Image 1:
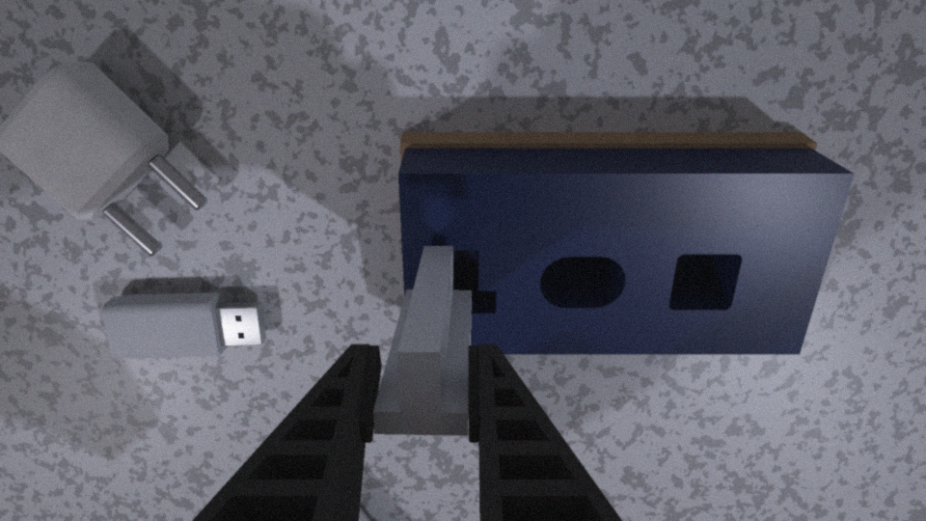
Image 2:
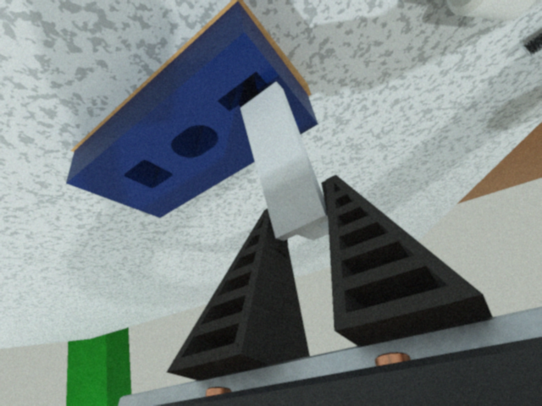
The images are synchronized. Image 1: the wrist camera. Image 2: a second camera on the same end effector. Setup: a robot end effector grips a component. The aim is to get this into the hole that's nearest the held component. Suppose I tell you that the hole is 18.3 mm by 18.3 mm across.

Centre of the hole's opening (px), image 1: (460, 282)
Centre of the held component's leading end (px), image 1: (438, 277)
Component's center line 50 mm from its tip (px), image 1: (420, 389)
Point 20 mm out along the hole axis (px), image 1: (460, 326)
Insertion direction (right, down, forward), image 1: [0.00, -0.46, 0.89]
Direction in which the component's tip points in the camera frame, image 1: [0.02, -0.35, 0.93]
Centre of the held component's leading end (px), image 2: (269, 106)
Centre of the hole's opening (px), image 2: (251, 102)
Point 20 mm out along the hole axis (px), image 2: (258, 140)
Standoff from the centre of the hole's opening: 3.7 mm
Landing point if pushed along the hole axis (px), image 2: (268, 100)
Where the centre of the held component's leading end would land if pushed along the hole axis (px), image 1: (439, 269)
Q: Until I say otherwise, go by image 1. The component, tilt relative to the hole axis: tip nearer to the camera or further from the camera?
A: Further
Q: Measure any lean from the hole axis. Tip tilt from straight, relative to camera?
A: 6° away from the camera.
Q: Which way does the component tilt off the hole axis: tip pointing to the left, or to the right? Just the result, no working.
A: Right
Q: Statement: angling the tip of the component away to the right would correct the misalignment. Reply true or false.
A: false
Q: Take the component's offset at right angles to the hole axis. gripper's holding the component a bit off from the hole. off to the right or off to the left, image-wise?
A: to the left
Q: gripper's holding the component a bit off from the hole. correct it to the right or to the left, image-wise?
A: to the right
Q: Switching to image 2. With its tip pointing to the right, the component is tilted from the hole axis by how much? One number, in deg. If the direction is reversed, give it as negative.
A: -4
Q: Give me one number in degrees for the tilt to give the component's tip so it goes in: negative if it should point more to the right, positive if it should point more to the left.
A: -4°
